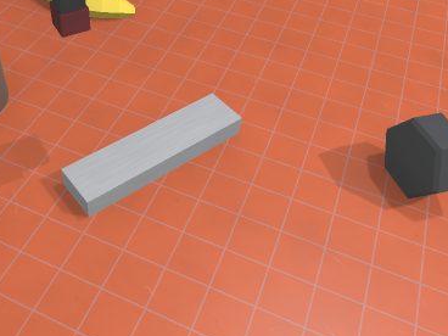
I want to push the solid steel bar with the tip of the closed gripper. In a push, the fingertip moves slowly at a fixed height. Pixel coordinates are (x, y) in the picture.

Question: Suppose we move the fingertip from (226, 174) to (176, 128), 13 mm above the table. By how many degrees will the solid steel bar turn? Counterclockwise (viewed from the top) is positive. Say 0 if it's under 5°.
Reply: 26
